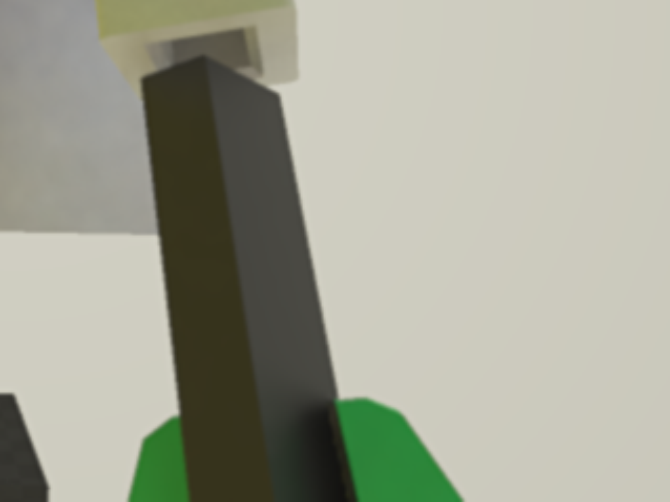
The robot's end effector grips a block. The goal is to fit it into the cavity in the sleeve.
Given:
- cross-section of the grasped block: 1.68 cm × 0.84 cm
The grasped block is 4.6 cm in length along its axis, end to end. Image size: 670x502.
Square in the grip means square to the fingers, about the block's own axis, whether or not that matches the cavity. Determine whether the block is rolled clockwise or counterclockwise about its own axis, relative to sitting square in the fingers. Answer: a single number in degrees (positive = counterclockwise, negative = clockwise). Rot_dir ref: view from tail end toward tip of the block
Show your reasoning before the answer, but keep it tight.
Across its tip, its midline runs from (183, 91) to (241, 73)
Square in the fingers, that would run from (178, 87) to (245, 77)
So it's rolled about 25° counterclockwise
Answer: 25
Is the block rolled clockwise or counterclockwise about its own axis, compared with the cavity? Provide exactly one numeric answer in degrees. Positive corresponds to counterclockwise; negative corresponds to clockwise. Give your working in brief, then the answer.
Across its tip, its midline runs from (183, 91) to (241, 73)
Matched to the cavity, that would run from (178, 87) to (245, 77)
So it's rolled about 25° counterclockwise
Answer: 25
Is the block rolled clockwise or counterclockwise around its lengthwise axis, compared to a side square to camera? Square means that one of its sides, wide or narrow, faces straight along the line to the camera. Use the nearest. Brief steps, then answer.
Across its tip, its midline runs from (183, 91) to (241, 73)
Square to the camera, that would run from (178, 87) to (245, 78)
So it's rolled about 28° counterclockwise
Answer: counterclockwise
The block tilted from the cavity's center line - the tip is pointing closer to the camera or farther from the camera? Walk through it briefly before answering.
If it were straight, the block would be seen about 74° from end-on
It's seen about 69° from end-on
Its tail end leans 74 - 69 = 5° closer to the camera, so its tip points farther from the camera
Answer: farther
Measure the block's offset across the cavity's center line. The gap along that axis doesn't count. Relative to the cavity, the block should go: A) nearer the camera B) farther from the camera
A
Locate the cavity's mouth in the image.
(208, 62)
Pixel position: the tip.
(211, 82)
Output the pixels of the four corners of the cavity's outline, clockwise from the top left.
(156, 45), (244, 31), (253, 76), (178, 88)
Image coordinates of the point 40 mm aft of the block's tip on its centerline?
(274, 481)
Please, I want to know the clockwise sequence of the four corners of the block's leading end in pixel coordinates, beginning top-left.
(144, 74), (203, 54), (274, 90), (218, 107)
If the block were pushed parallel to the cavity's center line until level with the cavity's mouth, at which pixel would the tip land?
(209, 68)
